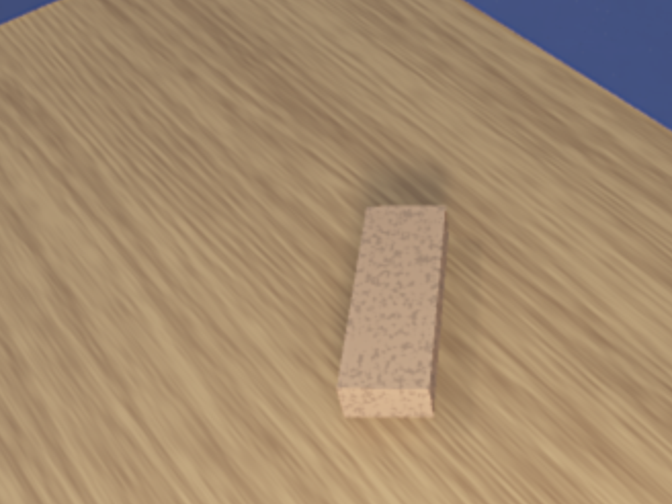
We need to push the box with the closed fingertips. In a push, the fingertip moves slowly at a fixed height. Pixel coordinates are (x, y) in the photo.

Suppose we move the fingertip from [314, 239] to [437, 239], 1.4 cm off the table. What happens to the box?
It slides, and turns clockwise by about 35° (seen from above).
